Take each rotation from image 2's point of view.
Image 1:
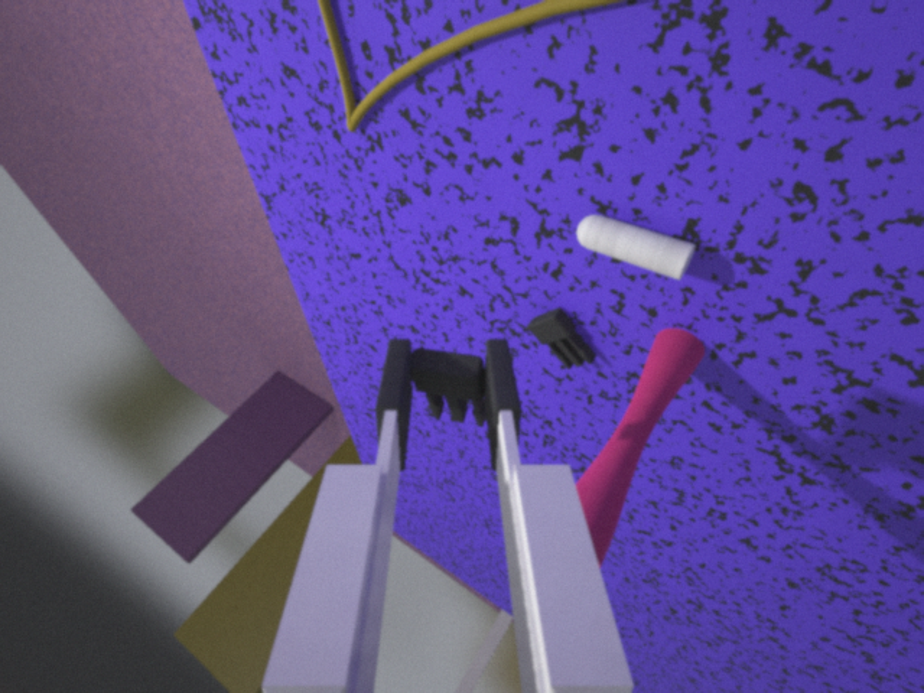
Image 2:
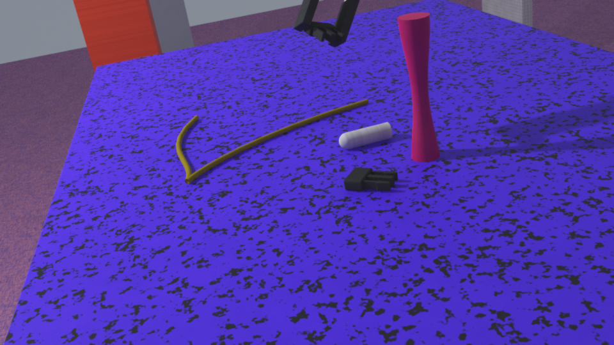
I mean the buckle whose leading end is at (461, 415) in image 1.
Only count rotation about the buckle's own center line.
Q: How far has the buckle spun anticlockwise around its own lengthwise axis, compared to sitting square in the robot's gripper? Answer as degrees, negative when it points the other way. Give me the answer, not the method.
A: 16.4
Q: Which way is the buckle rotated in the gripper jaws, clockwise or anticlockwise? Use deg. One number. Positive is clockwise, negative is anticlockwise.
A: -16.4
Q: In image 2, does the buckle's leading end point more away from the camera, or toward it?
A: Toward
